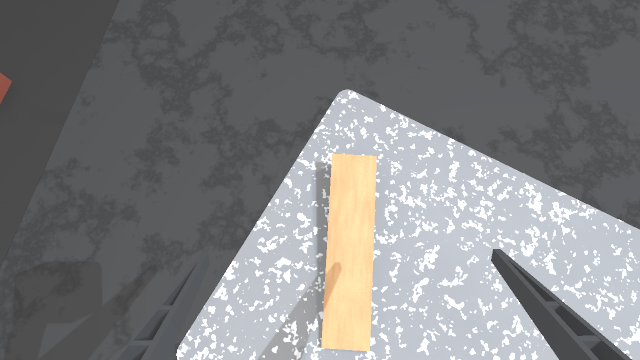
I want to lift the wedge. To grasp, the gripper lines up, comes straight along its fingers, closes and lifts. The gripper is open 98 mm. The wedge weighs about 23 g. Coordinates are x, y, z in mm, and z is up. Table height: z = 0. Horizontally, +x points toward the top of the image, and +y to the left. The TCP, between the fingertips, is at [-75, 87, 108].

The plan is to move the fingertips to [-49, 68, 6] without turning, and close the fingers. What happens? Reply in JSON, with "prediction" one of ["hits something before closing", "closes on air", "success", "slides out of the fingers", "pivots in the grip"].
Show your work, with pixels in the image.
Open fingertips: [290, 235] and [447, 234]
Their height above the table: 6 mm
Way in: clear.
The fingers overlap it by 10 mm from their tips.
Width at the pads: 28 mm
Once gripped, the pads press on it head-on.
Weight: about 23 g
Center of mass: [350, 226]
The pads can hold that.
Answer: {"prediction": "success"}

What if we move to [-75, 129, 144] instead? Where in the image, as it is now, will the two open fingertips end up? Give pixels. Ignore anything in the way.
[8, 241] and [388, 236]

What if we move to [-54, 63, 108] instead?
[281, 200] and [550, 197]
